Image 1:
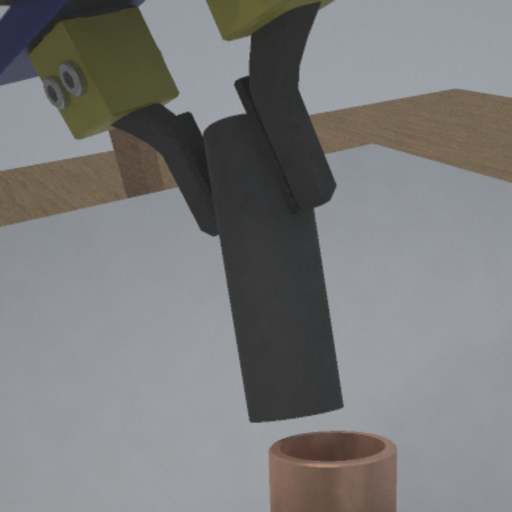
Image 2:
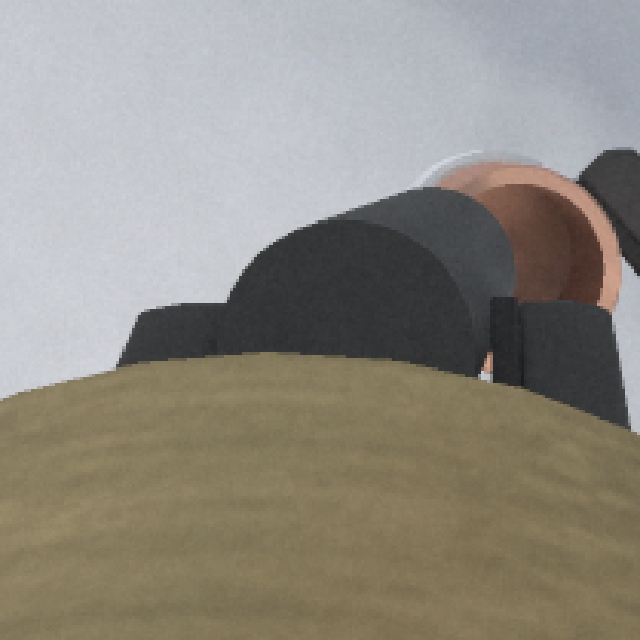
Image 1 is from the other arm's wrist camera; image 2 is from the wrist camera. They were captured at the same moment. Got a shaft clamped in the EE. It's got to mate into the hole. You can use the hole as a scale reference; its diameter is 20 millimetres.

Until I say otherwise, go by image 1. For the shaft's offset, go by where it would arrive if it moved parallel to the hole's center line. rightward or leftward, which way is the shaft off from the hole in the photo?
leftward
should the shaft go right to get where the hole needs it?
yes
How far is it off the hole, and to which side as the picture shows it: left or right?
6.8 mm to the left
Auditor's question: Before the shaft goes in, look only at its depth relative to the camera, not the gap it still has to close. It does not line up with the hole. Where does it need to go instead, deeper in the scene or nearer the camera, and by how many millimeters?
Nearer the camera, 8.0 mm
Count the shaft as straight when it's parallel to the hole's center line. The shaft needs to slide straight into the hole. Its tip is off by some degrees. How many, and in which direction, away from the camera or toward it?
7 degrees, toward the camera.
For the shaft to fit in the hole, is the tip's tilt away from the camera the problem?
No
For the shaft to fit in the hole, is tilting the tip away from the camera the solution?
Yes
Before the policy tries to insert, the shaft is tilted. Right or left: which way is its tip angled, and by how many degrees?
Right, 8 degrees
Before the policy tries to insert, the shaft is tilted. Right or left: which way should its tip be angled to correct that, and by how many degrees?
Left, 8 degrees
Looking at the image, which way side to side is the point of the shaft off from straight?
Right
